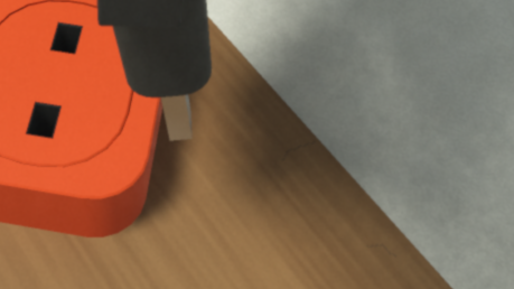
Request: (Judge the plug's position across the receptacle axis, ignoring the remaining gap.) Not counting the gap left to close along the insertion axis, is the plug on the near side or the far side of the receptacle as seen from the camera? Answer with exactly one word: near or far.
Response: near
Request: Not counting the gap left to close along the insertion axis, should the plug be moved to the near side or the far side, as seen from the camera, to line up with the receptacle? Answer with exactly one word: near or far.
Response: far
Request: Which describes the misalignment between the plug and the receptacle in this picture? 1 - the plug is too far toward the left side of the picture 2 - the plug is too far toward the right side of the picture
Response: 2
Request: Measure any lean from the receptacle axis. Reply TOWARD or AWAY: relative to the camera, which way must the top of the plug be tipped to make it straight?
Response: TOWARD
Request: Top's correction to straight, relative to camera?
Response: 3° toward the camera.
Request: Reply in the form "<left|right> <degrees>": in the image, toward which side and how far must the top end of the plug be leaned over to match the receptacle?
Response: right 9
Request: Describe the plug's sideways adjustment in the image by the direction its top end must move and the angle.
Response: Right, 9°
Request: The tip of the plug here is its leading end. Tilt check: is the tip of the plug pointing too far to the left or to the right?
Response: right
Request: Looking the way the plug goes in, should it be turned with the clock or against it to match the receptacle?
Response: With it
